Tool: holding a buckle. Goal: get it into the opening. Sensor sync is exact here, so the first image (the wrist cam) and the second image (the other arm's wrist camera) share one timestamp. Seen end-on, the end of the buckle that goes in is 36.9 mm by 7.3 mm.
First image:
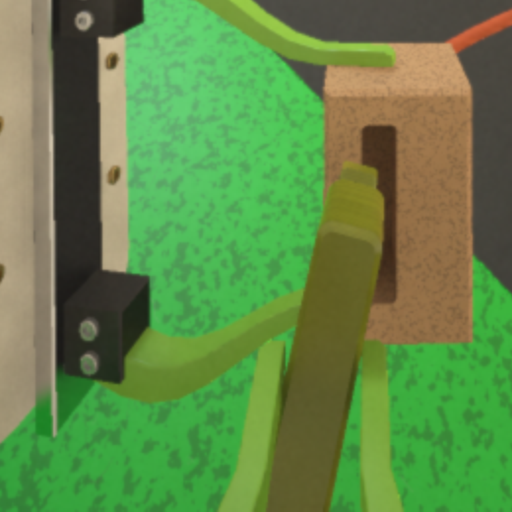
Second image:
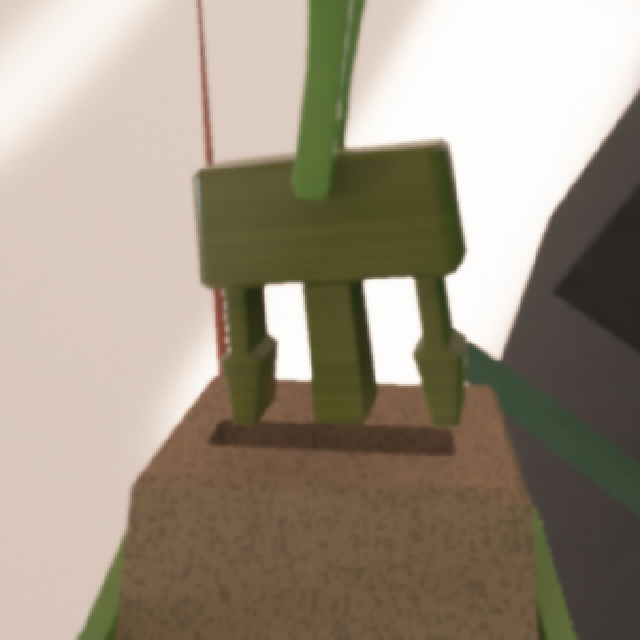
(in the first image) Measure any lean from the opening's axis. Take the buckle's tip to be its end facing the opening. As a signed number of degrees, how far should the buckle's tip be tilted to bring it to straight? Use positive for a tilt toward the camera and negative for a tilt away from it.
+9°

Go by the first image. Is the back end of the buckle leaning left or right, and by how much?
Left, 4°

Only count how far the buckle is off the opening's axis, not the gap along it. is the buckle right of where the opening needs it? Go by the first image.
no

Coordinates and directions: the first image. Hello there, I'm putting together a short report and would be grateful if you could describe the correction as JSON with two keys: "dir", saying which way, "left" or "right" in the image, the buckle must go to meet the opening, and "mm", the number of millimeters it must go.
{"dir": "right", "mm": 7.8}

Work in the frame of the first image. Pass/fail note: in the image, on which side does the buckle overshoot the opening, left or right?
Left

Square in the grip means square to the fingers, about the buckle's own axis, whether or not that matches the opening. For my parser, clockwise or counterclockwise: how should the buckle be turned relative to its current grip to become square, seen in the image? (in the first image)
counterclockwise

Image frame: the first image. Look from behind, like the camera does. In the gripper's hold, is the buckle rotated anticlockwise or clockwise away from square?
It's rotated clockwise by 13 degrees.

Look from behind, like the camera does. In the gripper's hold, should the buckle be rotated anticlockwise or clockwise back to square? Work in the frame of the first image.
It should be rotated anticlockwise by 13 degrees.

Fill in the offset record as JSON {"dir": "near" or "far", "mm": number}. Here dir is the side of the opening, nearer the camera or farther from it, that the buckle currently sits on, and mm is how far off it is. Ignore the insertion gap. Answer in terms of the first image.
{"dir": "far", "mm": 2.9}

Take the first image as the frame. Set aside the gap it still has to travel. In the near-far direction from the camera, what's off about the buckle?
It's too far from the camera.

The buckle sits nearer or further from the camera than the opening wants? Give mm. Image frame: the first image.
Further, 2.9 mm.

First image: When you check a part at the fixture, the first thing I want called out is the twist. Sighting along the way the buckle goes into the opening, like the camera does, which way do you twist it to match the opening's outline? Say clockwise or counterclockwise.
counterclockwise
